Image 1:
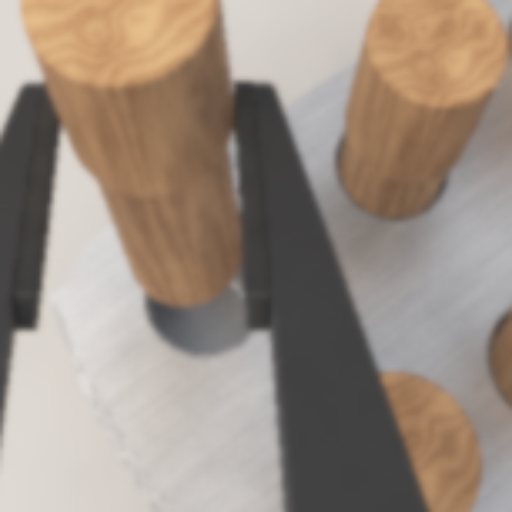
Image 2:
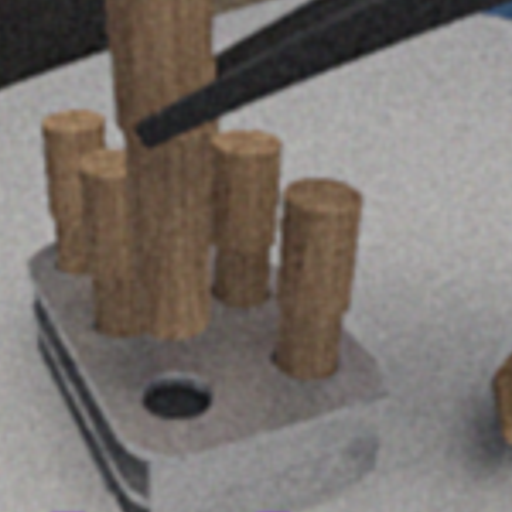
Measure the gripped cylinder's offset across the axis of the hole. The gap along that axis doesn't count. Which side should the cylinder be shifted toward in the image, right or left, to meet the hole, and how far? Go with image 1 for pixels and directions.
Right, 3 mm

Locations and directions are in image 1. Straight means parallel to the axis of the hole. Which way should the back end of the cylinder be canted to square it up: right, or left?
It should be canted right.

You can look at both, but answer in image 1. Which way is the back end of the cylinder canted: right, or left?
It's canted left.

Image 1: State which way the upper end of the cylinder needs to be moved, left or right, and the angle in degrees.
Right, 5.0 degrees
